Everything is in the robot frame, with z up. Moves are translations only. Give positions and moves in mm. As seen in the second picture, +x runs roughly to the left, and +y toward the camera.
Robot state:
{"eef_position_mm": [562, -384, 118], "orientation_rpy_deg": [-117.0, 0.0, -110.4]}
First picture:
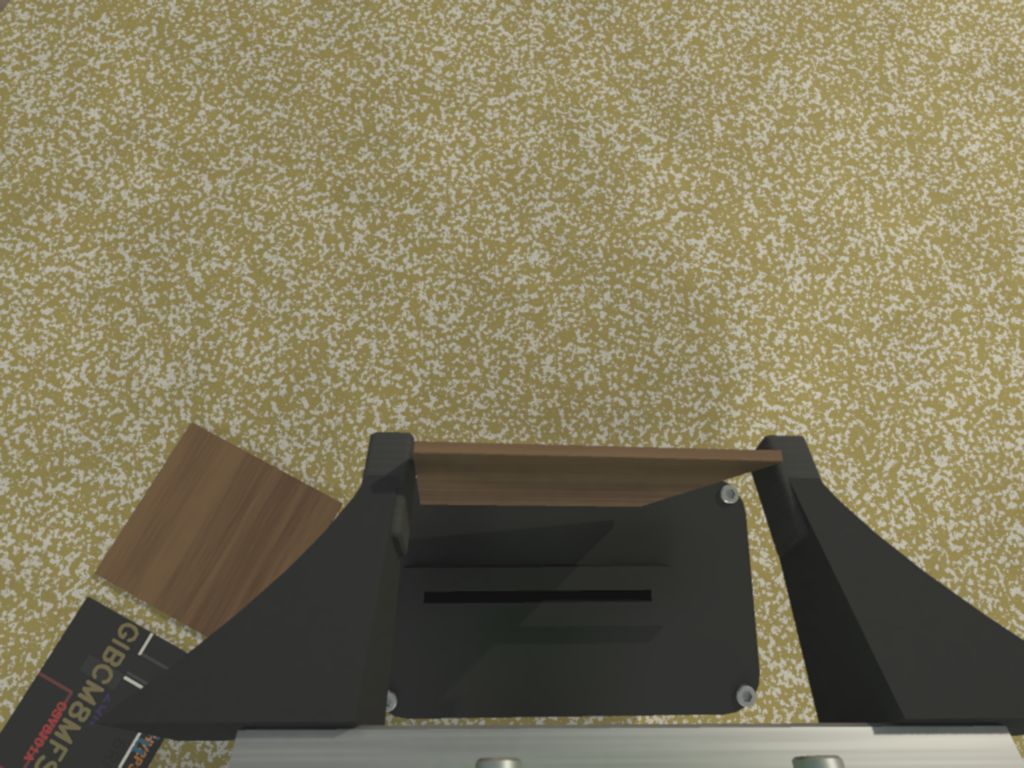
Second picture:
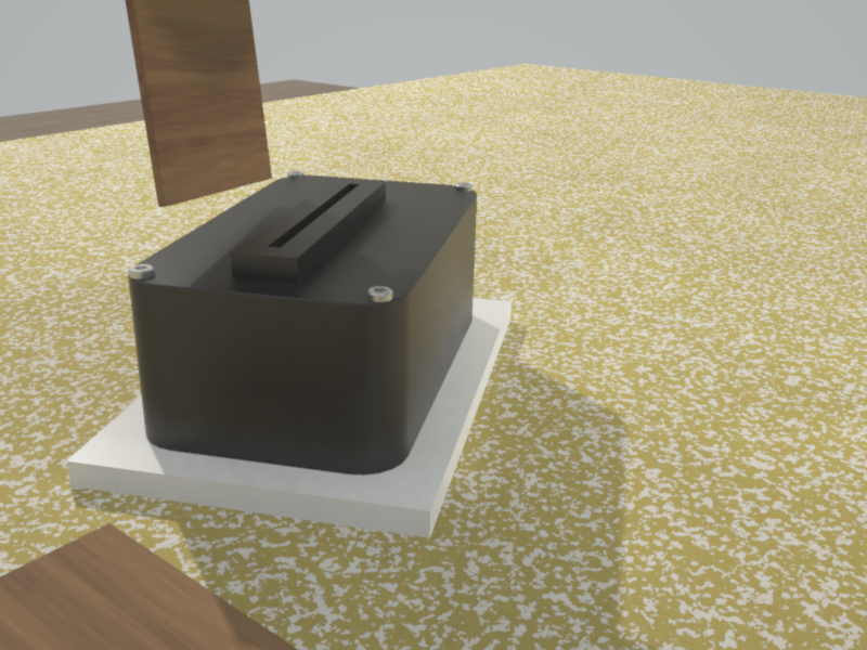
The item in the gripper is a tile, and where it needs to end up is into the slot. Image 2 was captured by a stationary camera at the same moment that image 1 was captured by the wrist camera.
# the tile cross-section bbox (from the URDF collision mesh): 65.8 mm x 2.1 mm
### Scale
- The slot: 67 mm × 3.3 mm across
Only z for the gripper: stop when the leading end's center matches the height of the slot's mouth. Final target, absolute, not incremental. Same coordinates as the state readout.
[562, -384, 114]
